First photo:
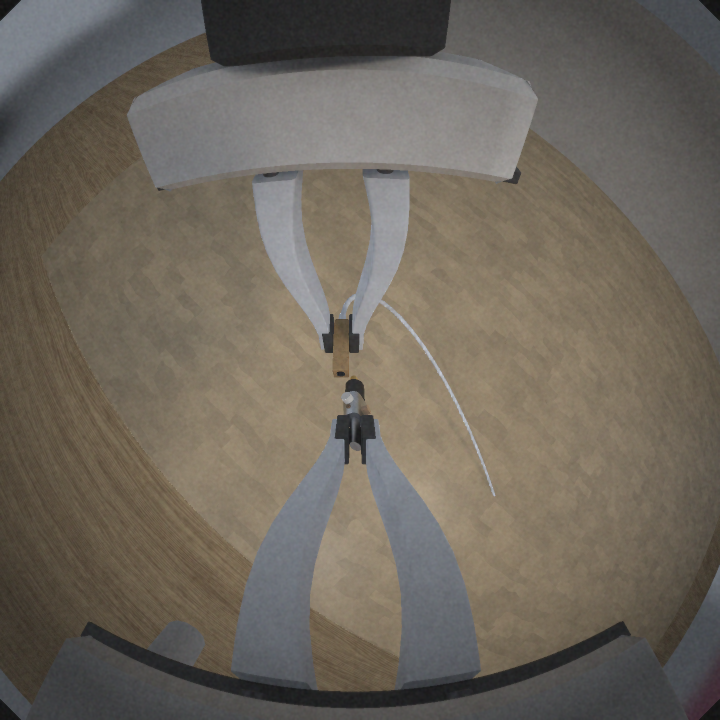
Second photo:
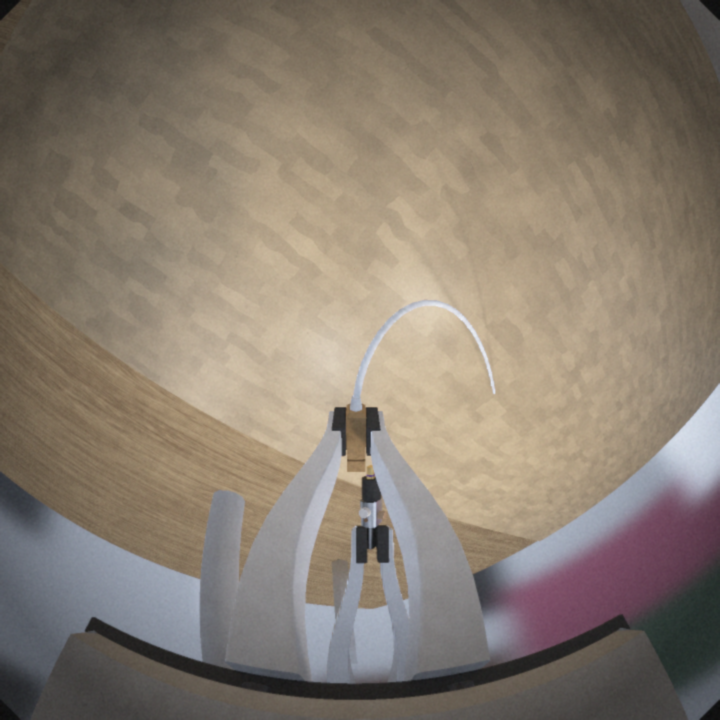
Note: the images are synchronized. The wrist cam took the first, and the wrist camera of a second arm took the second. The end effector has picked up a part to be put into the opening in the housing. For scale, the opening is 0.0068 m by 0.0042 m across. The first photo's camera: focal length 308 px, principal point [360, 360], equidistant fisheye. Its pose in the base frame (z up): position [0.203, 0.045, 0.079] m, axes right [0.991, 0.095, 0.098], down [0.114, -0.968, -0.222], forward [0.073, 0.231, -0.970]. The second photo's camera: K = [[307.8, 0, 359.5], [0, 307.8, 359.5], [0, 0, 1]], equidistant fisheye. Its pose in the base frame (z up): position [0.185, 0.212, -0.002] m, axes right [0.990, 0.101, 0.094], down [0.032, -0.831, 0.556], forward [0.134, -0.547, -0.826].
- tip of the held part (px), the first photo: [354, 379]
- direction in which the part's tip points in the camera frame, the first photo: [-0.02, -0.59, 0.81]
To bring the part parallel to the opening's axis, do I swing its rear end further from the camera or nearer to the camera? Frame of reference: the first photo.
further
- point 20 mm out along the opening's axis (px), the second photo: [356, 490]
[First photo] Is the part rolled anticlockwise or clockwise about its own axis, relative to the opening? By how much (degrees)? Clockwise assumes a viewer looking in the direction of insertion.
Unclear from this view: somewhere between 17° anticlockwise and 46° anticlockwise. I'd look again from closer, or from another side.
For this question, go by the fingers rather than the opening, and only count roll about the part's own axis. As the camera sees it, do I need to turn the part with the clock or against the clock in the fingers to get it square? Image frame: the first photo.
with
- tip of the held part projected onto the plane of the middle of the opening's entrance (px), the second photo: [371, 462]
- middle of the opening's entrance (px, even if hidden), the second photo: [356, 464]
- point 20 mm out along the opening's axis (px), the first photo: [340, 406]
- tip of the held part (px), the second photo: [371, 466]
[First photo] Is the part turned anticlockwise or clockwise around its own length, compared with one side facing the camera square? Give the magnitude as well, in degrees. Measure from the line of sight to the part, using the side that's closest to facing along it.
Can't tell exactly from this view: probably between 10° clockwise and 33° anticlockwise. A closer look or another angle would help.
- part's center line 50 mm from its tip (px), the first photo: [355, 446]
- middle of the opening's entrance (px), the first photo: [340, 374]
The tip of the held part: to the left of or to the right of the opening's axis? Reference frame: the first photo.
right
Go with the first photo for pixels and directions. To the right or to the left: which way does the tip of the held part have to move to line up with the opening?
left
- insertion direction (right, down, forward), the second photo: [0.00, -0.93, -0.37]
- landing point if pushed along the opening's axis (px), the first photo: [354, 375]
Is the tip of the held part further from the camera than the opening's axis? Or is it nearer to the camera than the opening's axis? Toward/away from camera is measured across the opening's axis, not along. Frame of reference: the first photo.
further
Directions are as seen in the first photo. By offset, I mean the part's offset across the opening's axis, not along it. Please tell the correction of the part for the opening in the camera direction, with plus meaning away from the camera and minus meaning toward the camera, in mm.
-1.7 mm
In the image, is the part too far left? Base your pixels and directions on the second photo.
No
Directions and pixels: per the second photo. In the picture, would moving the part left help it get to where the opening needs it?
Yes
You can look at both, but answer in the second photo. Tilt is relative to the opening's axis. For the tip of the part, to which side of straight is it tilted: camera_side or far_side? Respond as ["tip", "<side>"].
["tip", "far_side"]
